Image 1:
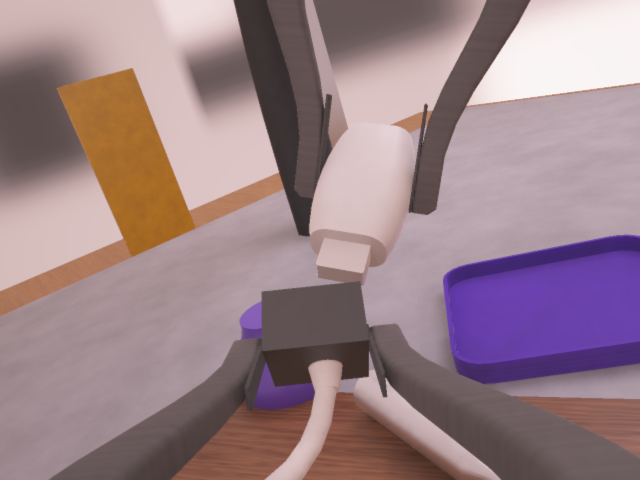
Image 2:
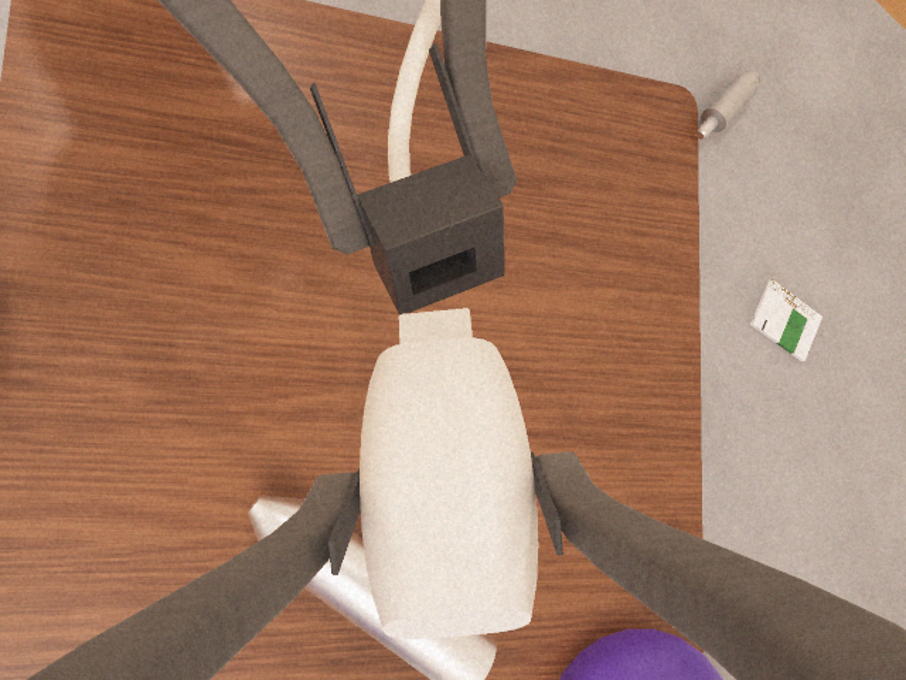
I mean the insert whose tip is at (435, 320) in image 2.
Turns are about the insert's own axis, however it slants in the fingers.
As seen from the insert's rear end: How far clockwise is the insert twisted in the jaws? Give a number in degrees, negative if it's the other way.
0
